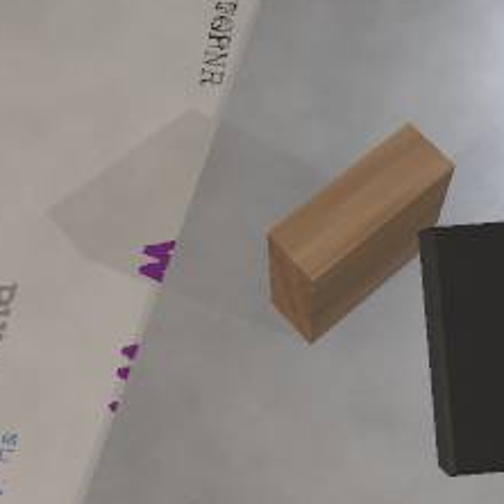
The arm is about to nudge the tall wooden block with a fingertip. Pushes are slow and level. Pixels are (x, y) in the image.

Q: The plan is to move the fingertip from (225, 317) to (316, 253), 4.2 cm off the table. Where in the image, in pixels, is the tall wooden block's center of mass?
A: (357, 239)

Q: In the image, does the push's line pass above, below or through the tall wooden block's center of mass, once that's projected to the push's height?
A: Through it

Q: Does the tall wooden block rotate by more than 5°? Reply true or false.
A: false
